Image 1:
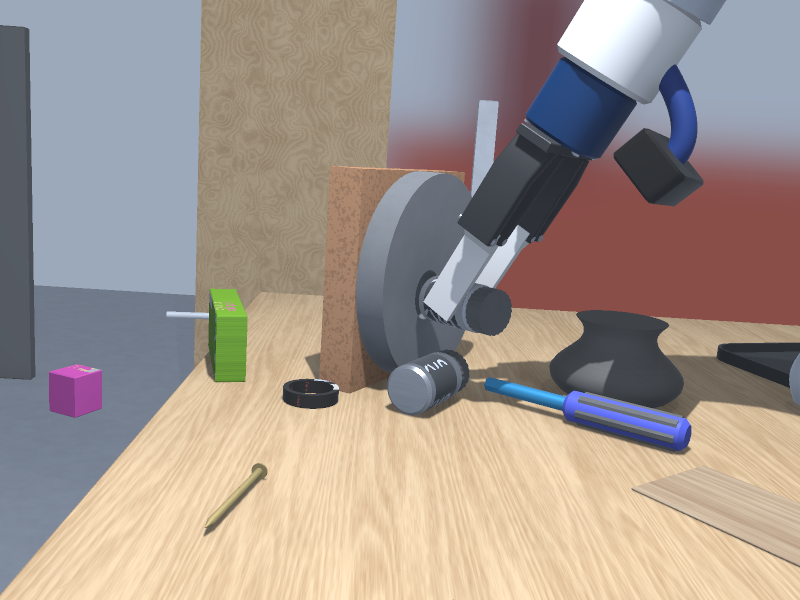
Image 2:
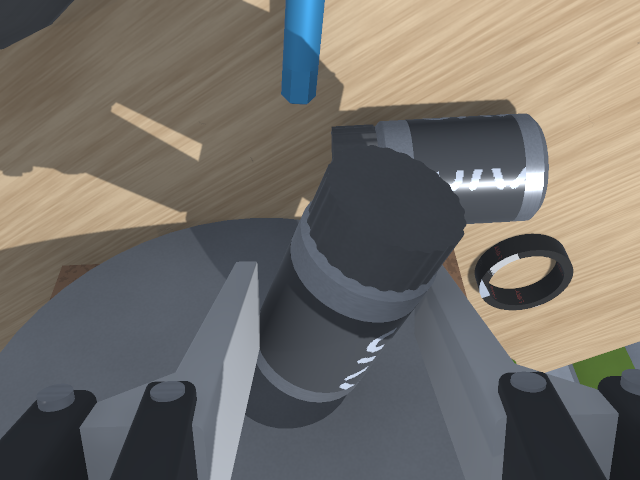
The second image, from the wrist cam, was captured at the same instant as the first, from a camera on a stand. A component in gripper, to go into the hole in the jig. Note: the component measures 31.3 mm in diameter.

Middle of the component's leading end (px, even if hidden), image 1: (434, 297)
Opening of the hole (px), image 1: (427, 294)
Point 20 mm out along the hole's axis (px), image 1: (453, 299)
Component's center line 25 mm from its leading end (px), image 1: (459, 303)
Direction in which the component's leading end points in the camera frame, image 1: [-0.63, -0.17, 0.76]
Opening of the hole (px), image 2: (289, 369)
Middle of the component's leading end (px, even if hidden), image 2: (306, 351)
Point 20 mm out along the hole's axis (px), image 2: (284, 326)
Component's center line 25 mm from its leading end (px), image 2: (339, 295)
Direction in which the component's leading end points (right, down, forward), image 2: [-0.33, 0.65, 0.68]
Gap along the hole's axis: 8.1 mm
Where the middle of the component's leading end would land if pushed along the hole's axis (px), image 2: (308, 367)
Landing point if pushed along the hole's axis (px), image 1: (423, 296)
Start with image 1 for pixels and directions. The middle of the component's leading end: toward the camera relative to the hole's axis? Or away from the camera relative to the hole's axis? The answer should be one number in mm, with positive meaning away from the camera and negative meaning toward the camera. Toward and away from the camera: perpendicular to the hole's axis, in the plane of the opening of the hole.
-4.9
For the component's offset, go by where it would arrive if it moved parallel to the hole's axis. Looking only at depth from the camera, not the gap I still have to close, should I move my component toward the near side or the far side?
Toward the far side.
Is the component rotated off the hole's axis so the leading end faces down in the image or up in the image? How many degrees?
Up, 3 degrees
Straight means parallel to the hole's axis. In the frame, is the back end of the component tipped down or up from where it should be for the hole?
down
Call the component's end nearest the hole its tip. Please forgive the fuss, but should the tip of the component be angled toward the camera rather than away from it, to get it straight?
Yes
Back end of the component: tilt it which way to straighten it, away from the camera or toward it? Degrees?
Away from the camera, 20°
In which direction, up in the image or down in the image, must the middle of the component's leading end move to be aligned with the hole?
Up
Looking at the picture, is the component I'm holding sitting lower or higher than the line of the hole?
lower
